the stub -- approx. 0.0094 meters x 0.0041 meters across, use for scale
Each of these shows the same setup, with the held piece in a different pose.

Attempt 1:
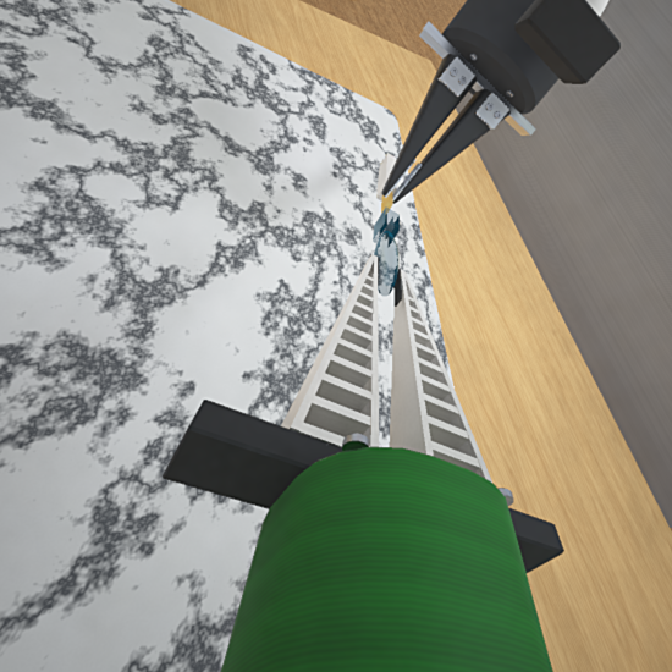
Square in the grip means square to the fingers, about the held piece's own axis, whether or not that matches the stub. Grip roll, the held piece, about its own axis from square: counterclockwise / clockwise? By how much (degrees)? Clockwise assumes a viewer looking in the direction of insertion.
0 deg
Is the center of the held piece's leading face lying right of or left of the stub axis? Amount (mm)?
0.0 mm
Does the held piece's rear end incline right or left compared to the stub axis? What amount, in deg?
0 deg
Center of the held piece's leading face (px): [386, 220]

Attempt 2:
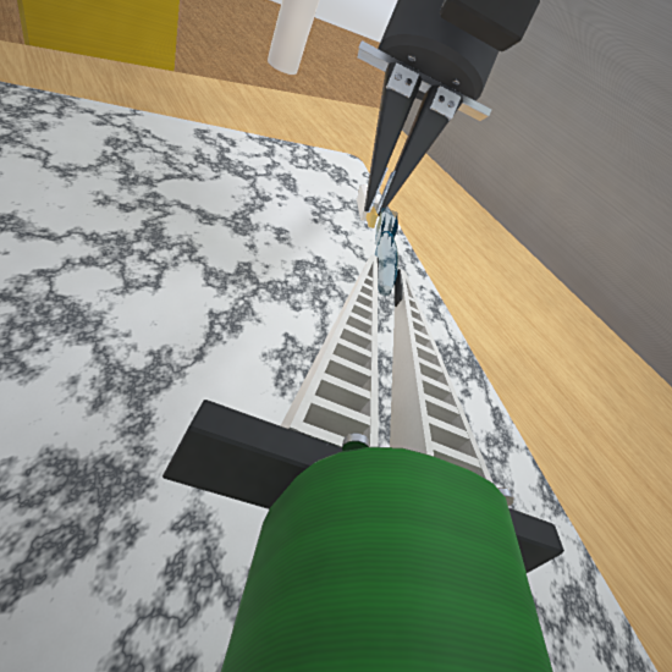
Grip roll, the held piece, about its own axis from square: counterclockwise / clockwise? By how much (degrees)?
Counterclockwise, 14 deg
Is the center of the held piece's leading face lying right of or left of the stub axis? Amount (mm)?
Right, 8.0 mm
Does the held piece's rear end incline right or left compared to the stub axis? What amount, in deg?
Left, 7 deg
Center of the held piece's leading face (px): [386, 220]

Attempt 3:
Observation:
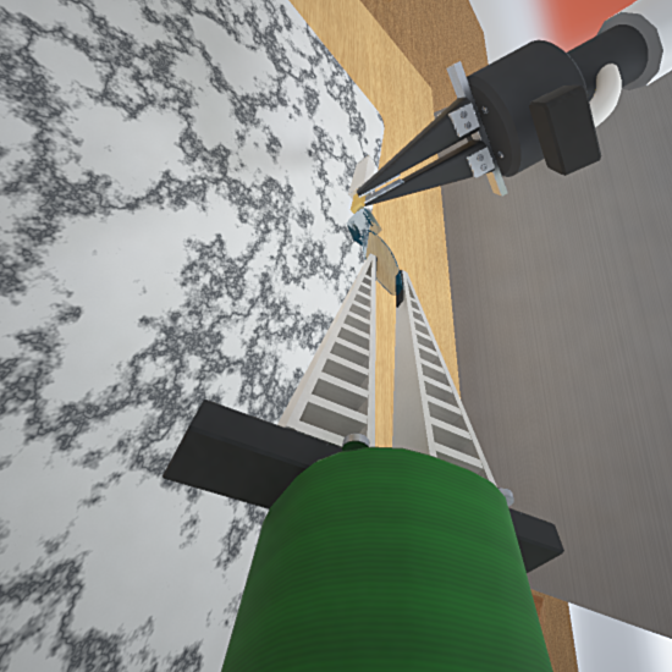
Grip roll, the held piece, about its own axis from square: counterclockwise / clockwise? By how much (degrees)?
Clockwise, 11 deg
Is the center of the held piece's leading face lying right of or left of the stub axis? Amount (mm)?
Right, 2.7 mm
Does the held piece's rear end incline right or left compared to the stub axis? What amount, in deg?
Right, 16 deg
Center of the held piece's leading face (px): [359, 218]

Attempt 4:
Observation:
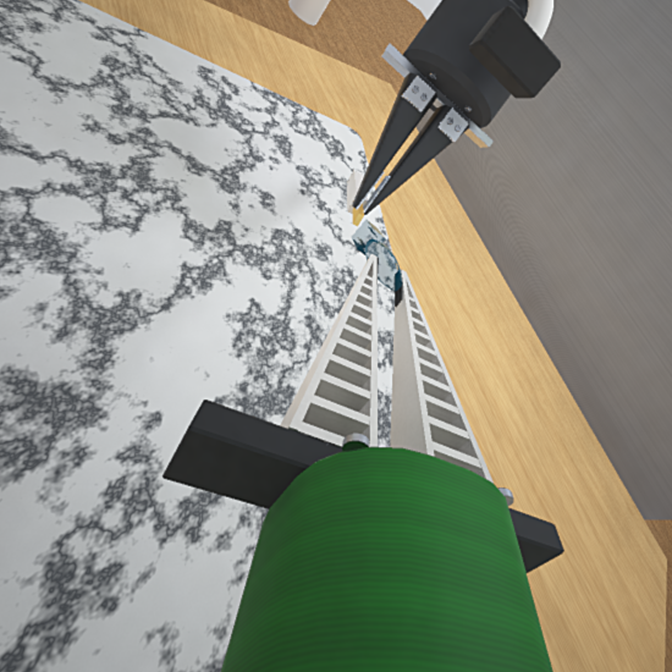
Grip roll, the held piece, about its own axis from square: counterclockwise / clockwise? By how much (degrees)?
Clockwise, 10 deg
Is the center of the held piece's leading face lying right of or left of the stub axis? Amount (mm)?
Right, 3.2 mm
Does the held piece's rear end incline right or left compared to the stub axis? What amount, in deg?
Right, 8 deg
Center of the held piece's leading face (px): [364, 232]

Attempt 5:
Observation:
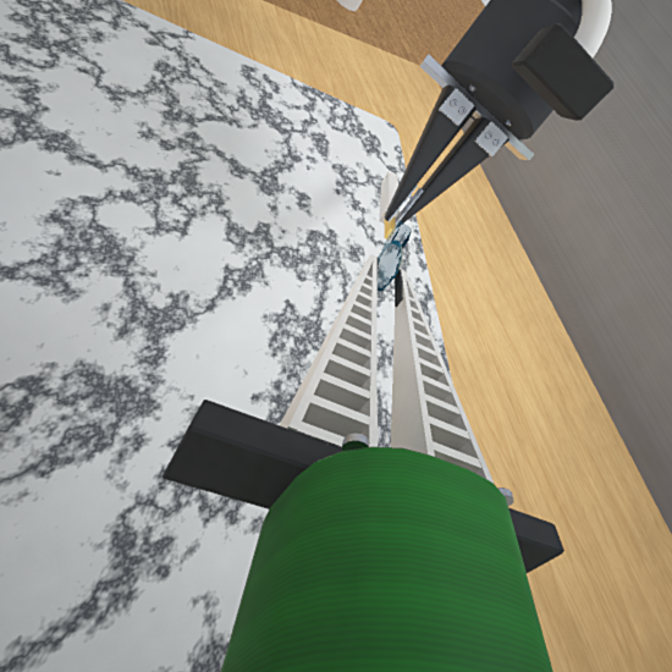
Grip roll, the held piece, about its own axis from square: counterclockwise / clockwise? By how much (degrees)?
0 deg
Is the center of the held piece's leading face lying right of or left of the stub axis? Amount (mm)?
Right, 6.8 mm
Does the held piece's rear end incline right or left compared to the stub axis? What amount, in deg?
Left, 8 deg
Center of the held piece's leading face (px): [399, 233]

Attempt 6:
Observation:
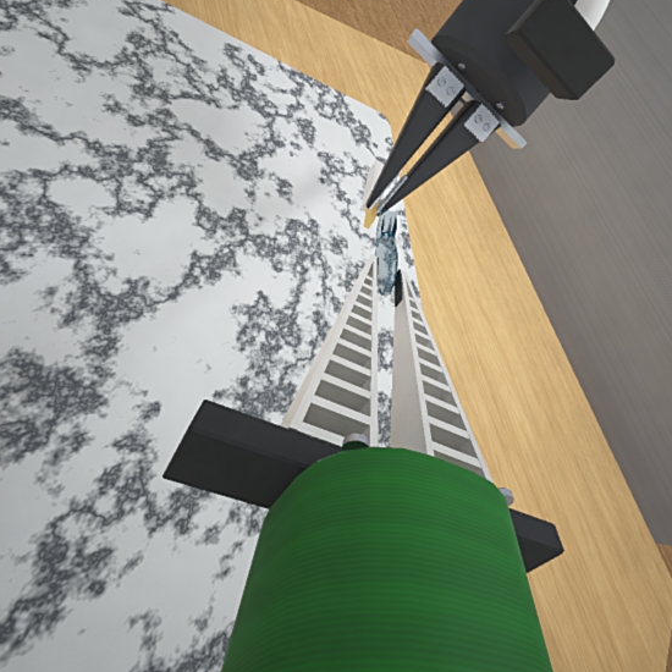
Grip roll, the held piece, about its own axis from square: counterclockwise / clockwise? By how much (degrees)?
Counterclockwise, 19 deg
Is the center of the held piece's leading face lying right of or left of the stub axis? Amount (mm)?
Right, 10.8 mm
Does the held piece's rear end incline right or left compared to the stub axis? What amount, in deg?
0 deg
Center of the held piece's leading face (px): [386, 220]
